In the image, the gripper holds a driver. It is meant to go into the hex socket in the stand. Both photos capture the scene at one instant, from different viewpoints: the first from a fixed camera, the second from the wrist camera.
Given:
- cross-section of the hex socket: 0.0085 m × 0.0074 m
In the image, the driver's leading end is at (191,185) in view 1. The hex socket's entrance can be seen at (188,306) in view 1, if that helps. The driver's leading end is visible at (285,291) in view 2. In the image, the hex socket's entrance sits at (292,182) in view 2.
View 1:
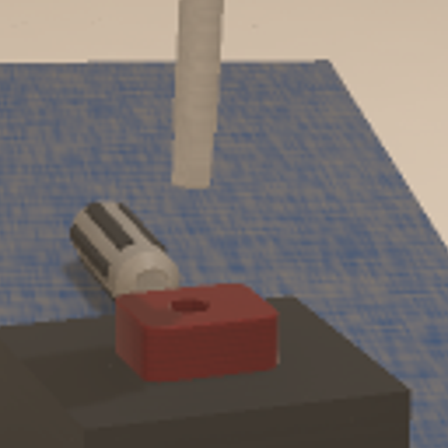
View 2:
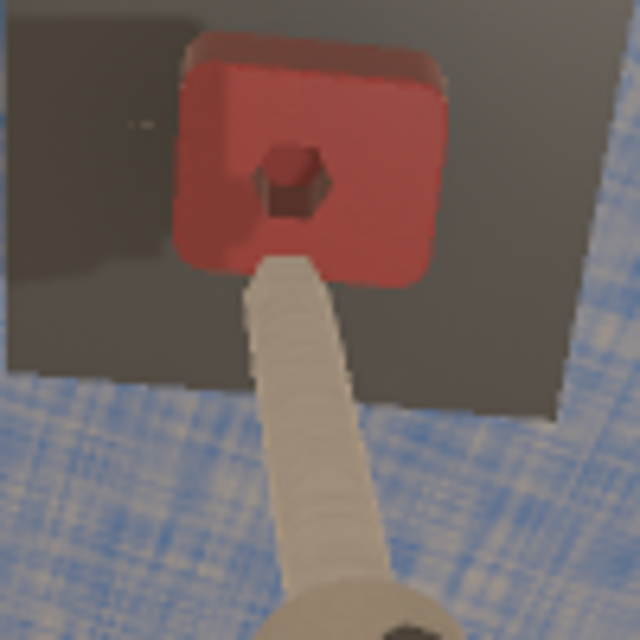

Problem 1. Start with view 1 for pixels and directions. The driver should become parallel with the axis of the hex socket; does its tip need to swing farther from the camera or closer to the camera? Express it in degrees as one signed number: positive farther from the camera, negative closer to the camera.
4
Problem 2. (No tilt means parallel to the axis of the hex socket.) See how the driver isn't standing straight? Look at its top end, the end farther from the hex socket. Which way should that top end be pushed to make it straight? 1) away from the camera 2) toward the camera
2
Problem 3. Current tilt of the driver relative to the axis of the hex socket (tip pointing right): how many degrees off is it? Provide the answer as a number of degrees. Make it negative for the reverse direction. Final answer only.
-3
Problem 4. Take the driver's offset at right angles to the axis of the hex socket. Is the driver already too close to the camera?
Yes
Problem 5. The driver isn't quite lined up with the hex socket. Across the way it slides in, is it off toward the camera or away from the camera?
toward
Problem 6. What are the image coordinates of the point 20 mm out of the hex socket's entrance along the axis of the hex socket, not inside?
(190,201)
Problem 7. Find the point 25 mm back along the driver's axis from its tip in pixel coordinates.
(199,46)
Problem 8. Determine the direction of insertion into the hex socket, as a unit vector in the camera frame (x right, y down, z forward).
[-0.03, 0.90, 0.43]
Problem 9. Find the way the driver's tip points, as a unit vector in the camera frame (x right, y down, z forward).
[-0.07, 0.93, 0.37]
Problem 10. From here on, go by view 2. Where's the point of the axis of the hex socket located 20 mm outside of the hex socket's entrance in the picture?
(292,259)
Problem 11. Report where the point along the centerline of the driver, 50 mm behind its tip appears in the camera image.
(330,539)
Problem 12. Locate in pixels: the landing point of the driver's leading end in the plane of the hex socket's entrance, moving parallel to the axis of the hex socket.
(285,198)
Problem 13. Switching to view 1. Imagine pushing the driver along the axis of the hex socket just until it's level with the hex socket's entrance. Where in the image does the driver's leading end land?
(189,309)
